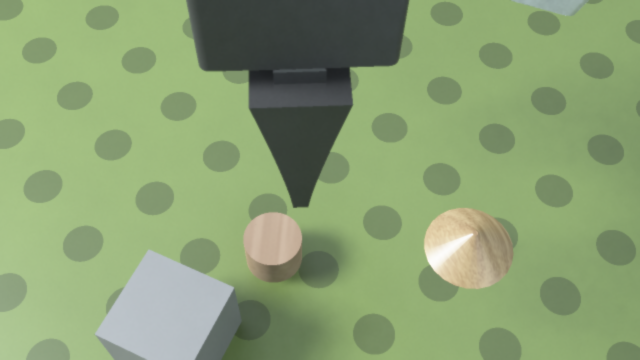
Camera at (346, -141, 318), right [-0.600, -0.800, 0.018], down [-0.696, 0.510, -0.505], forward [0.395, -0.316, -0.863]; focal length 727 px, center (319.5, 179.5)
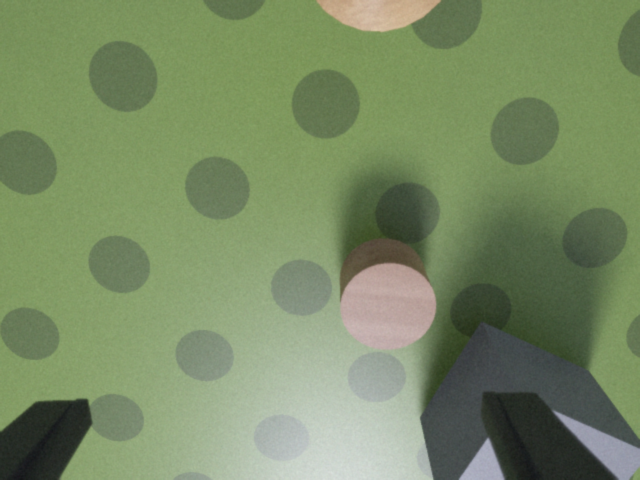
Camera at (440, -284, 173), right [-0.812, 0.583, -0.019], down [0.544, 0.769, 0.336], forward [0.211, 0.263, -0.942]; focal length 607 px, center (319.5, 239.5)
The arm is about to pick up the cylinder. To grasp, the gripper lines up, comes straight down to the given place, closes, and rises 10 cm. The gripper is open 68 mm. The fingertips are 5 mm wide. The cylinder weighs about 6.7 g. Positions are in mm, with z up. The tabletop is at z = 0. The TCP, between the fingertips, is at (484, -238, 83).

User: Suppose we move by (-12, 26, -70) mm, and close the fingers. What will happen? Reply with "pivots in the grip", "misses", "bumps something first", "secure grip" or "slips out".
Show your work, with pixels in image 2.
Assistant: Open fingertips: (271, 307) and (506, 302)
Their height above the table: 13 mm
Way in: clear.
The fingers overlap it by 7 mm from their tips.
Width at the pads: 25 mm
Once gripped, the pads press on it head-on.
Weight: about 6.7 g
Center of mass: (385, 292), 3 mm horizontally from the middle of where it's gripped
The pads can hold that.
Answer: secure grip
